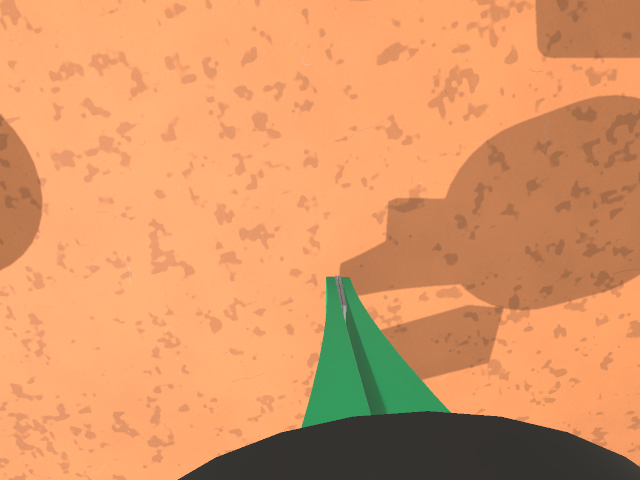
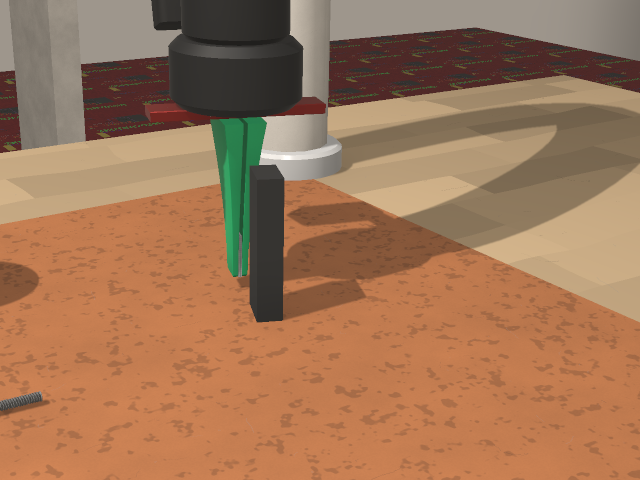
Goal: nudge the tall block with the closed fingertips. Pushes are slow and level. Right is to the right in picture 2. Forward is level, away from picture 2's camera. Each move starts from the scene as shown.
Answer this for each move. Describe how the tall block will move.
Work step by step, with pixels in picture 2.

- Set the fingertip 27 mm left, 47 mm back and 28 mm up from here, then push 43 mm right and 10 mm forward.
Center of mass: (266, 243)
Path: (181, 257) to (262, 252)
The push is 36 mm up, and the edge of the base is 7 mm past the center of mass.
Tipping takes table friction over about 0.2, and most tables have more.
Answer: It starts to tip over.

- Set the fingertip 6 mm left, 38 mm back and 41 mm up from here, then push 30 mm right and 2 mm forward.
Center of mass: (266, 243)
Path: (220, 231) to (276, 230)
The push is 49 mm up, and the edge of the base is 8 mm past the center of mass.
Tipping takes table friction over about 0.2, and most tables have more.
Answer: It starts to tip over.
